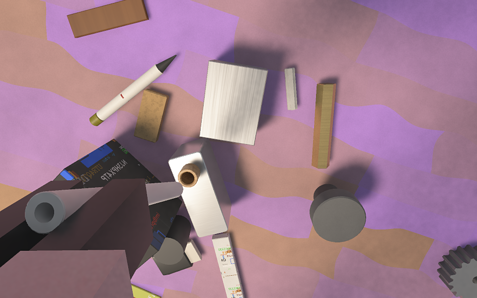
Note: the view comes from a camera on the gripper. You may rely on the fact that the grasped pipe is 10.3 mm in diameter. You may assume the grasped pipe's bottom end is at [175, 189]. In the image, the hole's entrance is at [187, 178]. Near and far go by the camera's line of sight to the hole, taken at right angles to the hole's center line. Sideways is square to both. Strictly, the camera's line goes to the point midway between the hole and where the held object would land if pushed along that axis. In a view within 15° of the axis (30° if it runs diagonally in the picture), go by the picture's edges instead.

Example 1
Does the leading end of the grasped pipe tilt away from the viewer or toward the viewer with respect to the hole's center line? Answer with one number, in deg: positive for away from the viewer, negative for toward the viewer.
20
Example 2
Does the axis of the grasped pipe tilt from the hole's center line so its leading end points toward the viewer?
no
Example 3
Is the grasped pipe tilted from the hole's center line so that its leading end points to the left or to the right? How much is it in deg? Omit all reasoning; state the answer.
11° right
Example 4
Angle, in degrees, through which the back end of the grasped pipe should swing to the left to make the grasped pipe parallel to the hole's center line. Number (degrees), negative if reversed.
-11
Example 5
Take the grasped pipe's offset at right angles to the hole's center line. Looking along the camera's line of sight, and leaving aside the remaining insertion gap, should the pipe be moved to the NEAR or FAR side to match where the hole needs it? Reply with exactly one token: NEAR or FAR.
FAR
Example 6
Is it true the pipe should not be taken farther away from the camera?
No
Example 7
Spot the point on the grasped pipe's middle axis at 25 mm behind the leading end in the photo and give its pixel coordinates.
[163, 191]
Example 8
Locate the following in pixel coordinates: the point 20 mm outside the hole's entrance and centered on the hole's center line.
[181, 189]
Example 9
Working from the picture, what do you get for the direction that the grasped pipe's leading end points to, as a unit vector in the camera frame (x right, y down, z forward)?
[0.05, 0.09, 0.99]
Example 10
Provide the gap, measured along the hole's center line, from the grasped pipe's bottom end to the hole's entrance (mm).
36.8
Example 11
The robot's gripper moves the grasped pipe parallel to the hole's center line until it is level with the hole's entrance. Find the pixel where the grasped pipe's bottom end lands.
[187, 168]
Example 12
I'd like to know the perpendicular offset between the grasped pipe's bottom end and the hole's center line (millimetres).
8.2
